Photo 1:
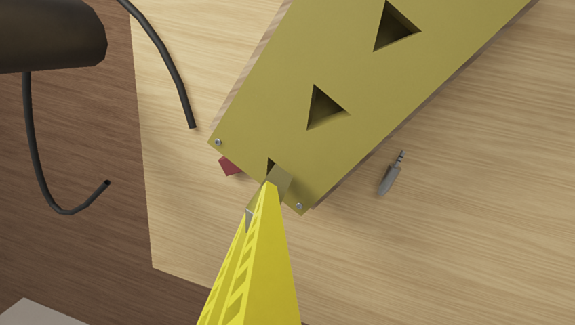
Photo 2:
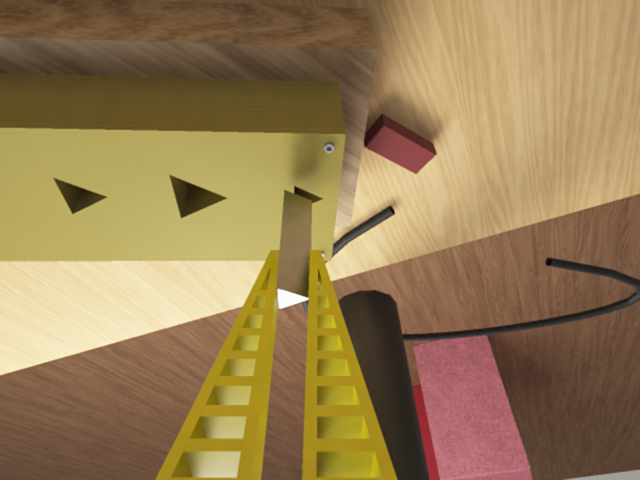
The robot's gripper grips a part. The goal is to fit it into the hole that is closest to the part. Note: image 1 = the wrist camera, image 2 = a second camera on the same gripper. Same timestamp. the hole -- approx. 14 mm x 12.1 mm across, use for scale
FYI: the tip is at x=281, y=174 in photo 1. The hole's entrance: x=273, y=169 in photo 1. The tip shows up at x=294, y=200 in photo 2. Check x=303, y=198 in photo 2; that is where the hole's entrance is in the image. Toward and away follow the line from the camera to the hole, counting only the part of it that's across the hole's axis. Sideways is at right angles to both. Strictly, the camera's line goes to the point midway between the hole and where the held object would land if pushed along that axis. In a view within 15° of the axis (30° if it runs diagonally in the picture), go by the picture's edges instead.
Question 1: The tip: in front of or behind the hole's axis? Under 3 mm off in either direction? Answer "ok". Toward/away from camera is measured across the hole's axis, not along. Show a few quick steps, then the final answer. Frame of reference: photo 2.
Photo 2: tip at x=294, y=200, hole at x=303, y=198
Photo 1: tip at x=281, y=174, hole at x=273, y=169
Let g be the gap along the axis, d the offset away from photo 2's camera, and s the offset to the right in photo 2
s ≈ -3.8 mm
In photo 2 it looks 0.6 mm out along the axis: 0.69 g + 0.73 d + 0.01 s = 0.6
In photo 1 it looks 4.7 mm across the axis (right is positive): -1.0 d - 0.07 s = 4.7
Solving: g = 5.6 mm, d = -4.4 mm
Answer: In front

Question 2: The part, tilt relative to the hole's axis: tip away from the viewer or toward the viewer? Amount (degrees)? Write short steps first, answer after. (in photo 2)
Tip at x=294, y=200
30 mm back along its center line: x=290, y=261
If it were straight, that would be at x=294, y=261
The difference has a component of 0.1 px toward the viewer
At about 1.83 px/mm, that's 0.1 / 1.83 = 0.1 mm
Its rear end leans asin(0.1 / 30) = 0° that way
Answer: 0°
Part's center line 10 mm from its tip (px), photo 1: x=276, y=182
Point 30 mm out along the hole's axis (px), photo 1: x=255, y=196
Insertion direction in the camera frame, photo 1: [0.24, -0.41, 0.88]
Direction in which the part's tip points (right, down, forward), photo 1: [0.22, -0.38, 0.90]
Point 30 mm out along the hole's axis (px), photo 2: x=305, y=256
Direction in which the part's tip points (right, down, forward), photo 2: [0.00, -0.75, 0.66]
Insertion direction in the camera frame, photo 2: [-0.04, -0.75, 0.66]
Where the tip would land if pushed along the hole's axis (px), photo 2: x=294, y=190
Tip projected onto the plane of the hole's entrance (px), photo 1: x=283, y=169

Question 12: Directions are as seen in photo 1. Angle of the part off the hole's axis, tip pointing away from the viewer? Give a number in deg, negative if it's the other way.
2

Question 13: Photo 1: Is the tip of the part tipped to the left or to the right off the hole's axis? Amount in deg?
0°

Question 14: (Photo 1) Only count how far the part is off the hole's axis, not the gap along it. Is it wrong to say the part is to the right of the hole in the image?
No

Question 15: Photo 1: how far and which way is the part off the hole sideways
4.8 mm right
